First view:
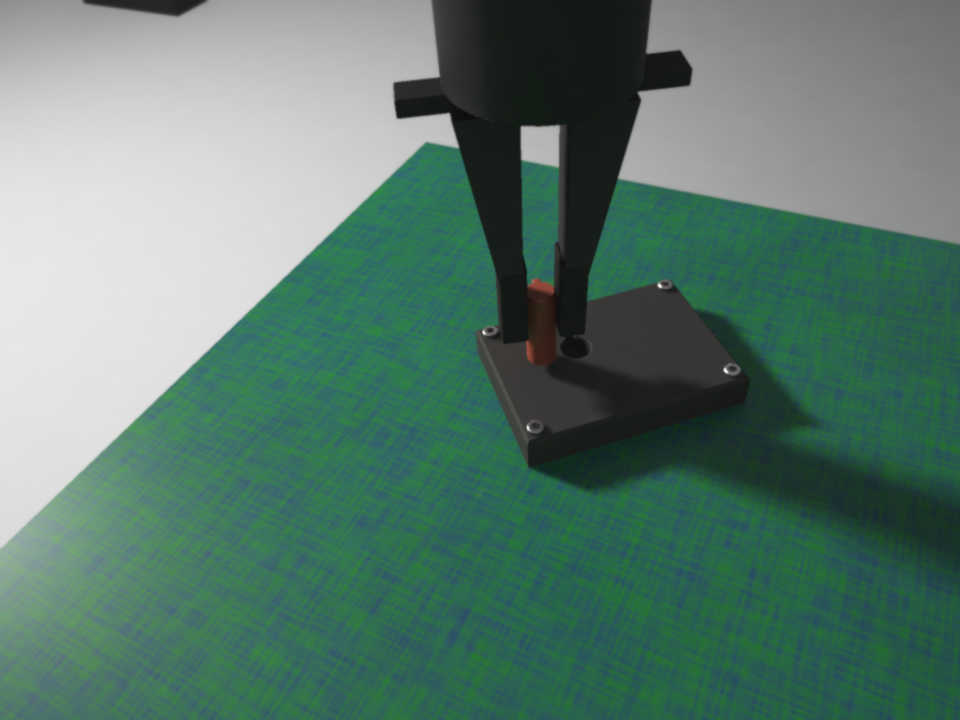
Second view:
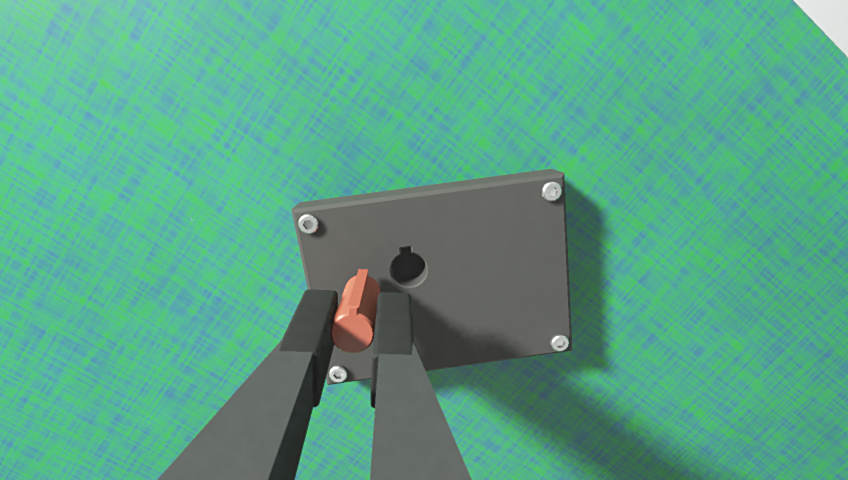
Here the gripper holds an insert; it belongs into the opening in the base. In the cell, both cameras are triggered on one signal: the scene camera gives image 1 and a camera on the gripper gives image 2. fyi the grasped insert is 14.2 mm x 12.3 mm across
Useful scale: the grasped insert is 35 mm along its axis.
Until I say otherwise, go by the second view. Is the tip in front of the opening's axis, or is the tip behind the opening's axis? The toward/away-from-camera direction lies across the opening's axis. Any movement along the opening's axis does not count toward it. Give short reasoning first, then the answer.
The second view: tip at (362, 290), opening at (408, 270)
The first view: tip at (542, 356), opening at (576, 347)
Let g be the gap along the axis, d the offset away from the second view's camera, and s the offset to the right in the second view
s ≈ -15.6 mm
In the second view it looks 6.3 mm out along the axis: 0.32 g + 0.94 d + 0.14 s = 6.3
In the first view it looks -4.1 mm out along the axis: 0.72 g - 0.69 d + 0.12 s = -4.1
Solving: g = 4.2 mm, d = 7.6 mm
So: behind
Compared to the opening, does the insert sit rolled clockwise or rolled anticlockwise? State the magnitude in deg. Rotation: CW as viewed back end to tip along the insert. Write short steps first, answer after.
Across its tip, its midline runs from (347, 290) to (378, 291)
Matched to the opening, that would run from (347, 293) to (378, 288)
So it's rolled about 11° clockwise
So: 11 deg clockwise
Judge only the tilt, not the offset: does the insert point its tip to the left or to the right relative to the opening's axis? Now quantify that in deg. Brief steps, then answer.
Tip at (362, 290)
30 mm back along its center line: (354, 326)
If it were straight, that would be at (354, 328)
The difference has a component of 0.6 px to the left
At about 3.51 px/mm, that's 0.6 / 3.51 = 0.2 mm
Its back end leans asin(0.2 / 30) = 0° that way
So: 0 deg
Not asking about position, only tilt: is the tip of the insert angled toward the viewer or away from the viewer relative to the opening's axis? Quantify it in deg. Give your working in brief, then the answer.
If it were straight, the insert would be seen about 22° from end-on
It's seen about 20° from end-on
Its back end leans 22 - 20 = 2° toward the viewer, so its tip points away from the viewer
So: 2 deg away
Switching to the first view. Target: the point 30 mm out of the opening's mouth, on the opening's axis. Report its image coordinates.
(577, 293)
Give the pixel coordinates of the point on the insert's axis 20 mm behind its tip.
(540, 320)
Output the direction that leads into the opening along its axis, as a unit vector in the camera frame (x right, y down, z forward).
[0.08, 0.70, 0.71]
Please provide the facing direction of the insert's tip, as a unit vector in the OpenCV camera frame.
[0.08, 0.72, 0.69]
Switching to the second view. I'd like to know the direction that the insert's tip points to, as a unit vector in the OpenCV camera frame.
[-0.05, -0.23, 0.97]
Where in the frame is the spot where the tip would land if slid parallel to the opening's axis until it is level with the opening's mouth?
(363, 286)
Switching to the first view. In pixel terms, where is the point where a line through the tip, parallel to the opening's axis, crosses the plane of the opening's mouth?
(542, 363)
